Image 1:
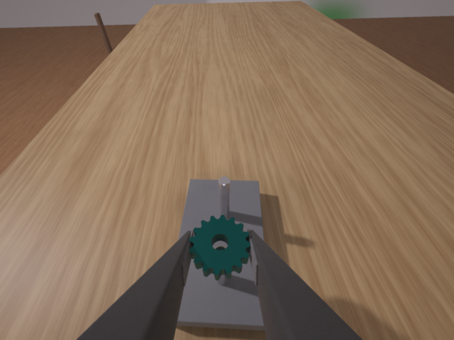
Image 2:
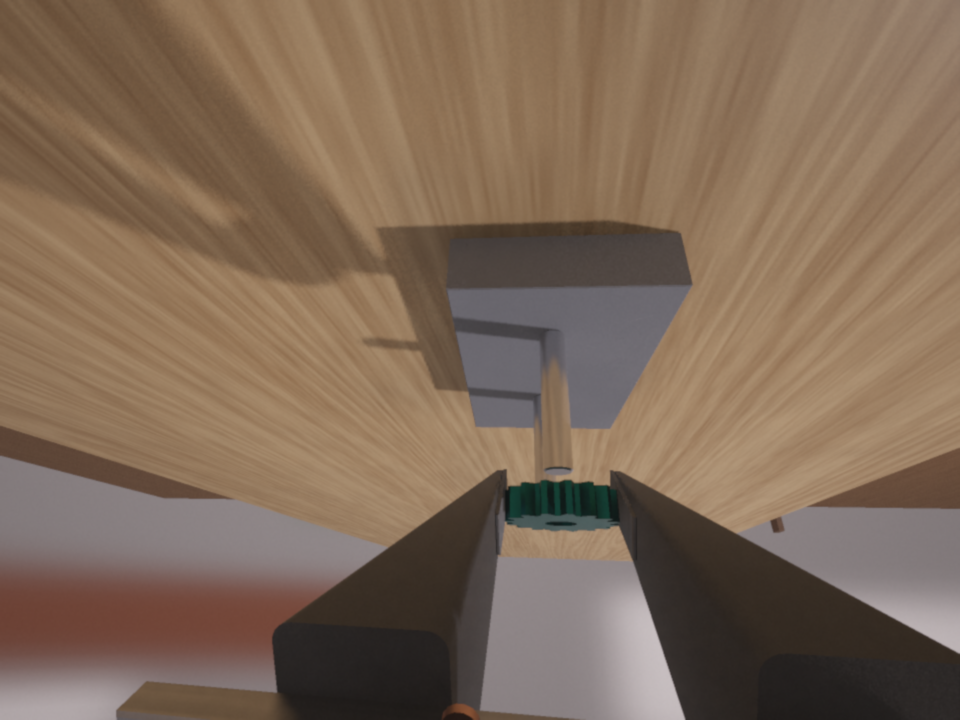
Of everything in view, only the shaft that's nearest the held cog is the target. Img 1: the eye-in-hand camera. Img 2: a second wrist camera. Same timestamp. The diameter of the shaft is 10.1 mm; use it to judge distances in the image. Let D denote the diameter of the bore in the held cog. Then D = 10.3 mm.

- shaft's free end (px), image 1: (220, 252)
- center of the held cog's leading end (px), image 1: (220, 248)
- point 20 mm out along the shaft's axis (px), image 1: (219, 239)
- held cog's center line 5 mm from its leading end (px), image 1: (220, 245)
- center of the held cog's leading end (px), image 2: (559, 492)
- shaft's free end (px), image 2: (558, 472)
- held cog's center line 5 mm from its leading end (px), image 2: (560, 508)
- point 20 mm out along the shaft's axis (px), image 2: (561, 534)
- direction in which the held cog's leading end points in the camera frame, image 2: [0.05, -0.88, 0.46]
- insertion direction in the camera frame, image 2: [0.05, -0.89, 0.46]
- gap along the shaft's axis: 6.8 mm
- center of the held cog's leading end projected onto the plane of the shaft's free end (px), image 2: (558, 472)
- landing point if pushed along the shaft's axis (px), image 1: (220, 253)

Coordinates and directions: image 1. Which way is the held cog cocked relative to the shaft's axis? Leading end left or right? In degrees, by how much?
0°
